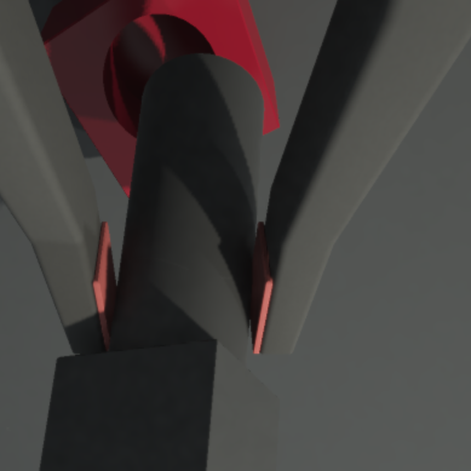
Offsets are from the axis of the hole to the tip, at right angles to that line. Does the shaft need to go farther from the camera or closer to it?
Farther from the camera, by 1 mm.
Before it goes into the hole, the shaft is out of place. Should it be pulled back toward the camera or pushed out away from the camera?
Pushed out
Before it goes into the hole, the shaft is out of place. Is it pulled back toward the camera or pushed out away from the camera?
Pulled back
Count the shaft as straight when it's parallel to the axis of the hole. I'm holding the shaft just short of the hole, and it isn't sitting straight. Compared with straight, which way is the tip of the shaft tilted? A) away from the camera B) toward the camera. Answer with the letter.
B
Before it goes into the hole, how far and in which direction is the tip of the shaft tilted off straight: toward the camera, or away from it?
20° toward the camera
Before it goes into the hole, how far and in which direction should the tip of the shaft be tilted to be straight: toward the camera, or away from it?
20° away from the camera
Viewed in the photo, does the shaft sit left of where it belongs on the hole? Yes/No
No
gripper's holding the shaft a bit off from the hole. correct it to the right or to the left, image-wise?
to the left
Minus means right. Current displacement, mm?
-11 mm
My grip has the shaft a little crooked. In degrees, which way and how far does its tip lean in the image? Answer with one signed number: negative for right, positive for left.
-2°
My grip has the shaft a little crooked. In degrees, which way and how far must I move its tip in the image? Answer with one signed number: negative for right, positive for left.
2°
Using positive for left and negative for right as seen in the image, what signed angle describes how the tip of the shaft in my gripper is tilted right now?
-2°
